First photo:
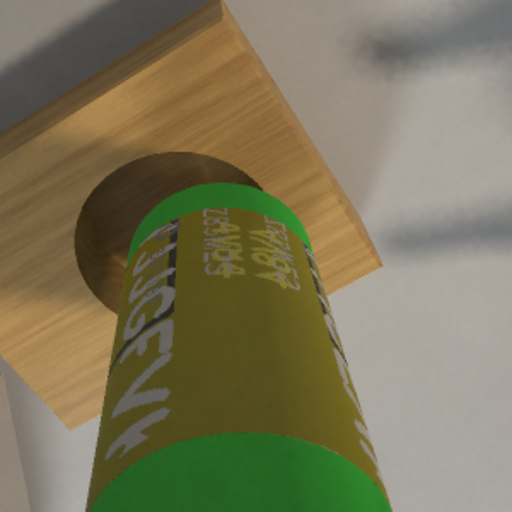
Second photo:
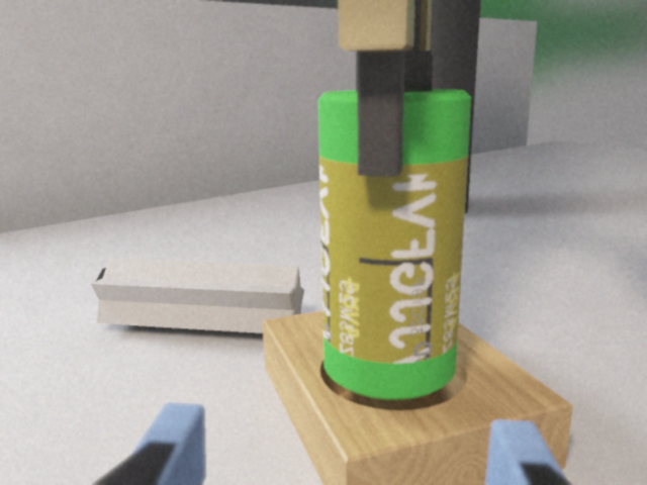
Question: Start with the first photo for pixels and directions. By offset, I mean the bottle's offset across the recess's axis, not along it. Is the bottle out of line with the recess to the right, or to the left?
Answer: right
